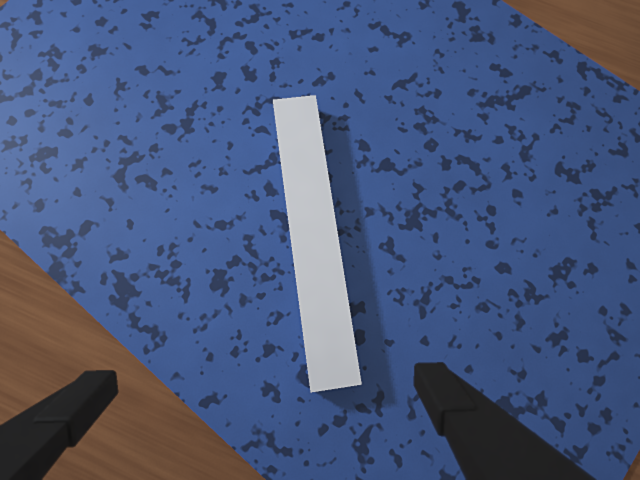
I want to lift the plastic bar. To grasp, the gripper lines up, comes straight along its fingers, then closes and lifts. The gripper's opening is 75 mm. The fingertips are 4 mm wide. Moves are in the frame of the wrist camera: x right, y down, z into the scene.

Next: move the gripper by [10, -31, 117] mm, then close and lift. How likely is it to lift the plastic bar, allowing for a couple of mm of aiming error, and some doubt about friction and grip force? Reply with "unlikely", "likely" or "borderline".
borderline

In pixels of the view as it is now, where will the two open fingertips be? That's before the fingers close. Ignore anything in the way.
[245, 248] and [383, 246]
